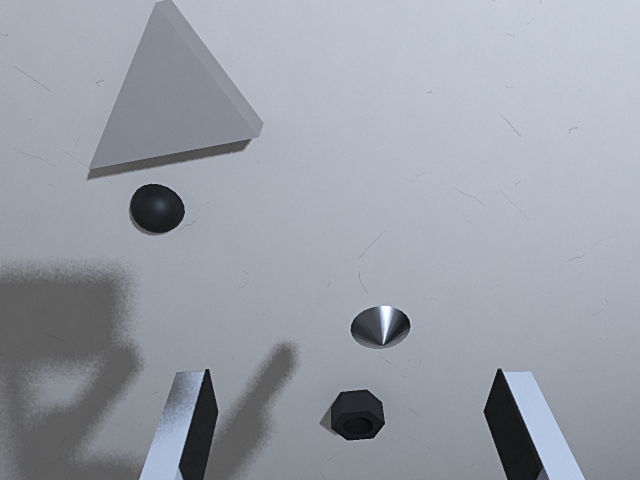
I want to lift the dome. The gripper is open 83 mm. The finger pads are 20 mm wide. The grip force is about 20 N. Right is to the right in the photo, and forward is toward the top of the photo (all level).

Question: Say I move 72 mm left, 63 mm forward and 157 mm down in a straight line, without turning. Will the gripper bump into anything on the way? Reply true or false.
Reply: true
